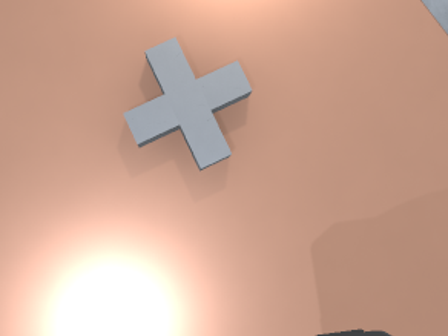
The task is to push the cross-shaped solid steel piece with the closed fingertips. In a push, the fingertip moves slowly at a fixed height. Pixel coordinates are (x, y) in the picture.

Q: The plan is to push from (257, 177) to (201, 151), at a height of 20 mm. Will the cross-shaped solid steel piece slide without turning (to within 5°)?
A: No.
